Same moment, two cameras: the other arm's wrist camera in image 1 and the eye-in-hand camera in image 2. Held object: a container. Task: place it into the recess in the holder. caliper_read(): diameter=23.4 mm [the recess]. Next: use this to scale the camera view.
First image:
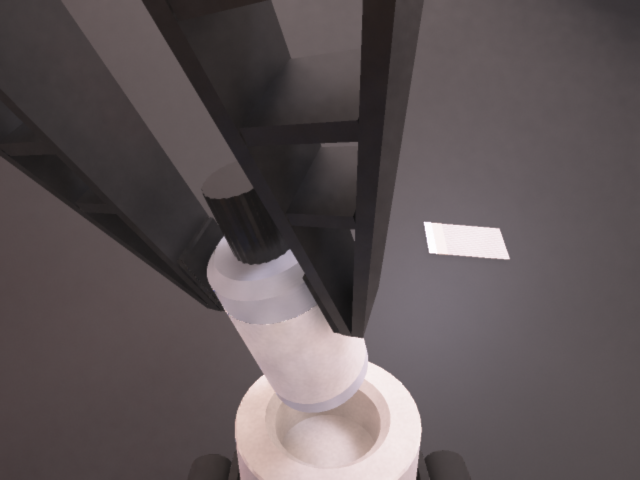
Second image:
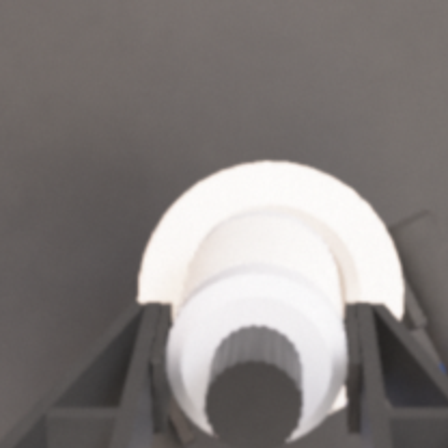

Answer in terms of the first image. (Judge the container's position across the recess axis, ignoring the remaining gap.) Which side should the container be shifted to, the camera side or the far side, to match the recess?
The camera side, 2 mm.
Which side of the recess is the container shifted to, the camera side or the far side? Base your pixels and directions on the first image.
The far side, 2 mm.
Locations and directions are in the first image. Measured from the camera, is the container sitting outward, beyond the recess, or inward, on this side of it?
Outward
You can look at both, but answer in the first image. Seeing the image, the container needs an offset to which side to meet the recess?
The right
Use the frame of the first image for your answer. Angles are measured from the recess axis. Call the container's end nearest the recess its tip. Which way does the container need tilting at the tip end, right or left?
Left
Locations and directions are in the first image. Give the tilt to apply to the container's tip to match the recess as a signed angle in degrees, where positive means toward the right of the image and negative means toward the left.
-13.3°
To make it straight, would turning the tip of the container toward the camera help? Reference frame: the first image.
Yes
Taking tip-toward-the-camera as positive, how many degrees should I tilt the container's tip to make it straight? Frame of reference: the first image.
16.8 degrees
